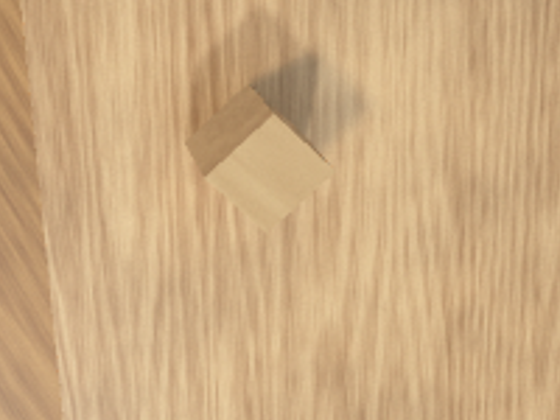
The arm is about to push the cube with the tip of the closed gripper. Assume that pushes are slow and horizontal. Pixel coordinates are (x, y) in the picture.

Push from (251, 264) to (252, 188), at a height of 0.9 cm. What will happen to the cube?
It slides along with almost no turn.
